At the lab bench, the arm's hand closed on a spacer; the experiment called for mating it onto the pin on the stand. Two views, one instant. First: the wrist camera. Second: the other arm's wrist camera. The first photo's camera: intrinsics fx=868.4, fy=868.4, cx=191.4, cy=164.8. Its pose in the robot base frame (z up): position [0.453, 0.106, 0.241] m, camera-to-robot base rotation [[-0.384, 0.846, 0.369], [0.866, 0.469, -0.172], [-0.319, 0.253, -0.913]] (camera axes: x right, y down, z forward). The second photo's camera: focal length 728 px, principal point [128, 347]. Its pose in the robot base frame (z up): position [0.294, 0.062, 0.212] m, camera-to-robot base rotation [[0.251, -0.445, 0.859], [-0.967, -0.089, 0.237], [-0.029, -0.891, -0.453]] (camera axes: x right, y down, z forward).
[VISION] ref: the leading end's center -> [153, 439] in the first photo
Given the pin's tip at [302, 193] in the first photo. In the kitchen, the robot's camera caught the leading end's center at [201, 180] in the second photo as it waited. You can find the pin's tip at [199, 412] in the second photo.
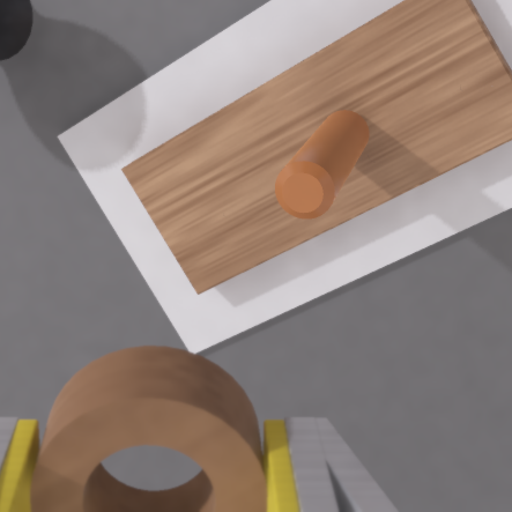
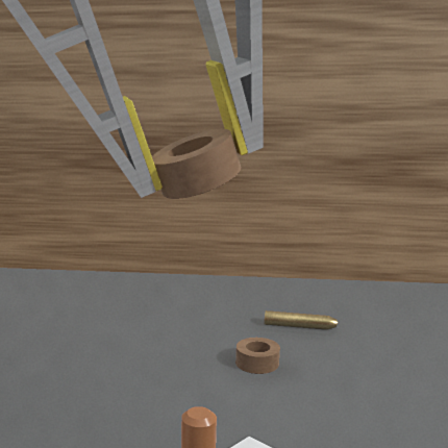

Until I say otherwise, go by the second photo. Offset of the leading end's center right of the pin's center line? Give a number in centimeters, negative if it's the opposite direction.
-0.05

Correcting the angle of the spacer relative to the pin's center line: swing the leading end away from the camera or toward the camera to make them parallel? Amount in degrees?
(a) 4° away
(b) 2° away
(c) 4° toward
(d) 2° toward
c

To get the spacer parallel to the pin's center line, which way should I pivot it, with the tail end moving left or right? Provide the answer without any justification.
right

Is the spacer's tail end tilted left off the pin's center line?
yes

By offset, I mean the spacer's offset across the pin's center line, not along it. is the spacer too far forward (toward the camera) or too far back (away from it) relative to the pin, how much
too far back, 7.6 mm

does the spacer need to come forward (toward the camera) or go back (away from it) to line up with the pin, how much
forward, 7.6 mm

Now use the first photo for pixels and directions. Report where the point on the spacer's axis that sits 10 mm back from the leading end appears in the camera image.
[149, 493]

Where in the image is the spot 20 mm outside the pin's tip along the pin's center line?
[280, 223]

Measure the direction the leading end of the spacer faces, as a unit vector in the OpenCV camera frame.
[0.00, -0.29, 0.96]

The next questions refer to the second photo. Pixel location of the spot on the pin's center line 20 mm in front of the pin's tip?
[200, 363]

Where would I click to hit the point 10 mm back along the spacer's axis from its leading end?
[191, 151]

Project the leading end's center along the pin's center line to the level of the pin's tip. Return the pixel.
[197, 401]

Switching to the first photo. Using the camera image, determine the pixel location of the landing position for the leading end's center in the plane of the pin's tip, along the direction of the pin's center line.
[294, 226]

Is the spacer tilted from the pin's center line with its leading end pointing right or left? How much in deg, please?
19° left

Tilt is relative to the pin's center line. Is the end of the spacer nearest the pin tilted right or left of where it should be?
left
